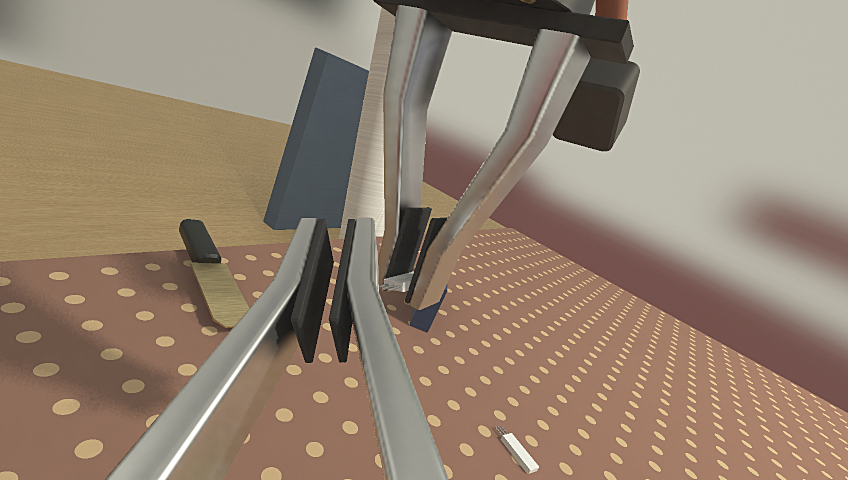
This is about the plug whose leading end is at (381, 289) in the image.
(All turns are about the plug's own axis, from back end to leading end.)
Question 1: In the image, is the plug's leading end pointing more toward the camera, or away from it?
Toward
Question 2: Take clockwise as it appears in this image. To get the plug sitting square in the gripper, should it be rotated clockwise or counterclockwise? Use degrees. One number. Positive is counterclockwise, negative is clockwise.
-16.4
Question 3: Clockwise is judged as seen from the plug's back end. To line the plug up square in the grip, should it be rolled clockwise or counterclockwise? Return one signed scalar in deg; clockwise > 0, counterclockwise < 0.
-16.4
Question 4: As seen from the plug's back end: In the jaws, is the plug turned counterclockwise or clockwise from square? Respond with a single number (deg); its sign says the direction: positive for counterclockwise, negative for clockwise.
-16.4
